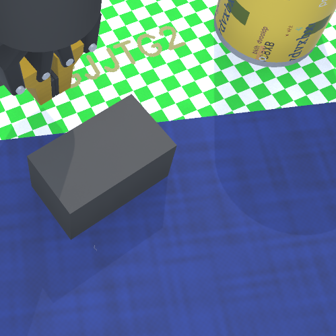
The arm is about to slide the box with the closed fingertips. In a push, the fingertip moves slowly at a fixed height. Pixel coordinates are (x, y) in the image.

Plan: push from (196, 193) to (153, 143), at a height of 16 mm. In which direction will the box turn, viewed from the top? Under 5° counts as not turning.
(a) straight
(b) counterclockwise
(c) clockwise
b
